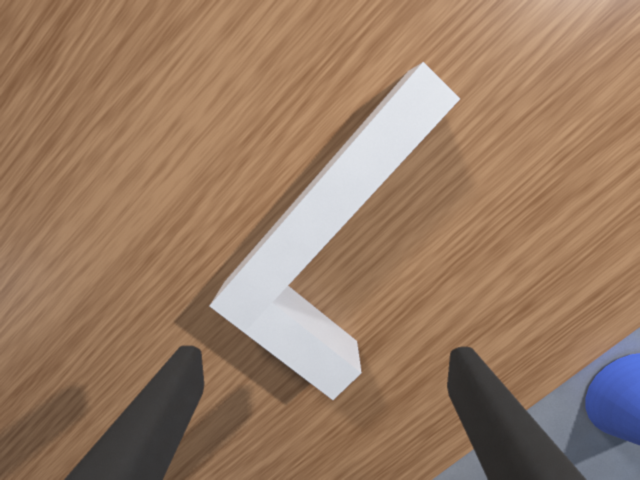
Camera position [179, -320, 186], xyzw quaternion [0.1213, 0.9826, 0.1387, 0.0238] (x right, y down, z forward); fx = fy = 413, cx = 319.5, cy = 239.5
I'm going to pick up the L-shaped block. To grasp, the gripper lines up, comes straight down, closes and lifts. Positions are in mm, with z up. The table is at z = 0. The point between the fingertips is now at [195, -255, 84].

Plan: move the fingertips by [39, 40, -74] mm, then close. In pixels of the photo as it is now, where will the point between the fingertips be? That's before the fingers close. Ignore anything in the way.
[267, 367]

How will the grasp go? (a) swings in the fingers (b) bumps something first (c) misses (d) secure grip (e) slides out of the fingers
b
